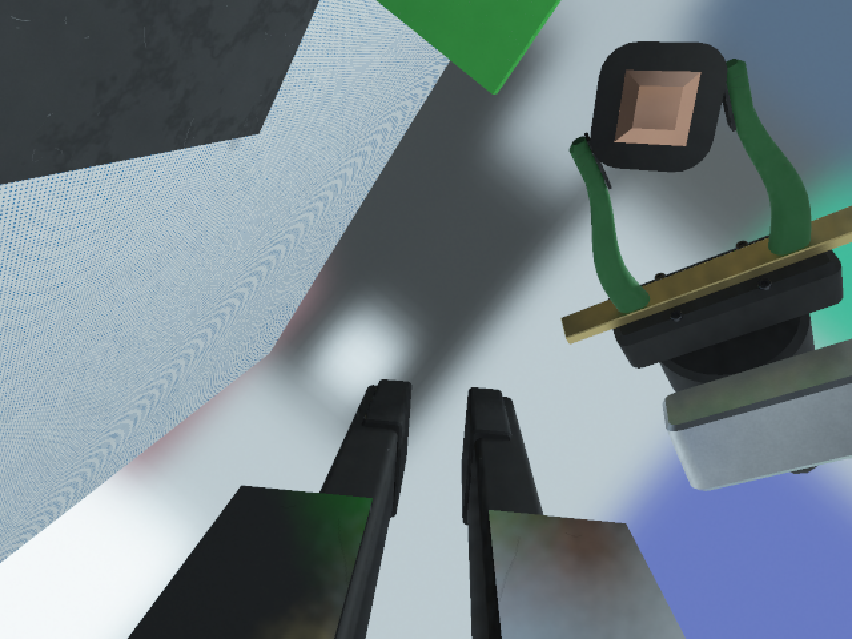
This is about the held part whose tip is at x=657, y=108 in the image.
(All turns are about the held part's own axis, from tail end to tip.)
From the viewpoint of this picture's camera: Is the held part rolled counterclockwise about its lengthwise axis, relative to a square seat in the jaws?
no
